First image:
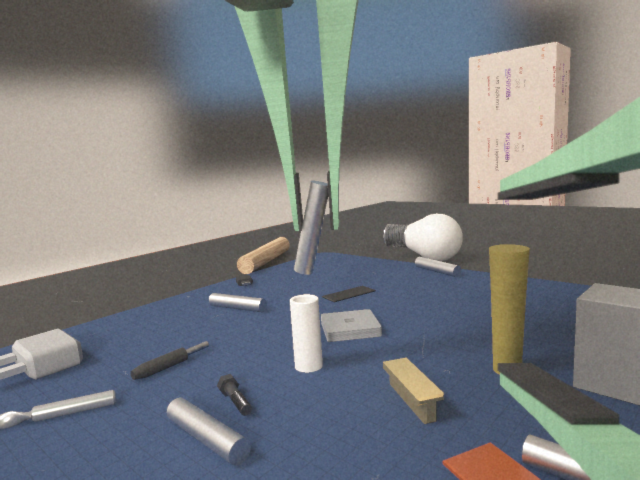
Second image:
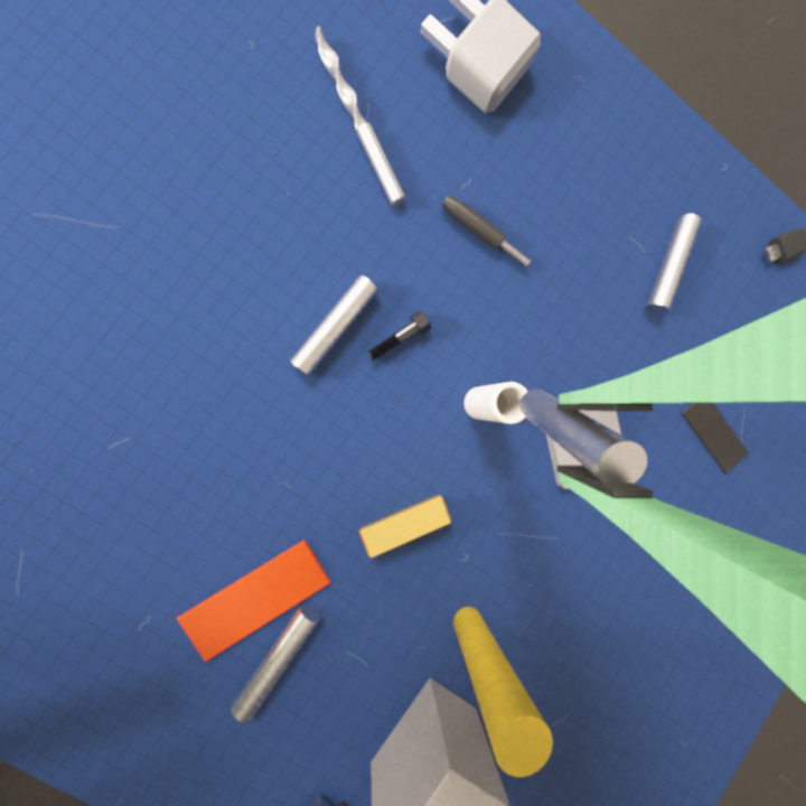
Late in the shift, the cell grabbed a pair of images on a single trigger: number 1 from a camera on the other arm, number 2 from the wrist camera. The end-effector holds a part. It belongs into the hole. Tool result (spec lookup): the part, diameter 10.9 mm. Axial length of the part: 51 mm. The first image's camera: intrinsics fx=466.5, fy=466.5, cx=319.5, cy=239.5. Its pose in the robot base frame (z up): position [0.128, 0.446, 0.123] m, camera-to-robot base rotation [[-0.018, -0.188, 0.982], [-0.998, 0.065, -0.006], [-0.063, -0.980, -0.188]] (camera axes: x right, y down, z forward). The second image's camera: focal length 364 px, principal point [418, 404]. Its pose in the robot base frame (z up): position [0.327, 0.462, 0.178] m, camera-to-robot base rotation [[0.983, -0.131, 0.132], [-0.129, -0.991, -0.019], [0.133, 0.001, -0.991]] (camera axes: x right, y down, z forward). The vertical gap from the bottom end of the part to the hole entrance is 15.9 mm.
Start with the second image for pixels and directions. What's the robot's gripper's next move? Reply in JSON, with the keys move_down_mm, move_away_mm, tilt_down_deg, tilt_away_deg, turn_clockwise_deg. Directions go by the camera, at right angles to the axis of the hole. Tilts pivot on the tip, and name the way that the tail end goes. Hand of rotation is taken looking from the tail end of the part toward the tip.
{"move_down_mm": -0.5, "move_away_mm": -2.0, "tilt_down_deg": -15, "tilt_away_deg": 4, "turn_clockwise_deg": 0}
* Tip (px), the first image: [303, 270]
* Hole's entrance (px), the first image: [304, 298]
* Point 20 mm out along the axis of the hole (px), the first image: [301, 264]
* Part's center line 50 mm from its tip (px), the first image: [320, 184]
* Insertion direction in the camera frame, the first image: [0.06, 0.98, 0.19]
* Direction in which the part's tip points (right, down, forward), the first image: [-0.19, 0.94, 0.27]
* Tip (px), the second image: [534, 404]
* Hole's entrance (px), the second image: [511, 403]
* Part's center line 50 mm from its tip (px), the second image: [620, 463]
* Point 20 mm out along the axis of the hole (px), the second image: [534, 402]
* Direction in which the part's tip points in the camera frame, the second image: [-0.07, -0.26, 0.96]
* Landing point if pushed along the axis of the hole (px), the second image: [516, 404]
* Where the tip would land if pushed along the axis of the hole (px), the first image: [305, 297]
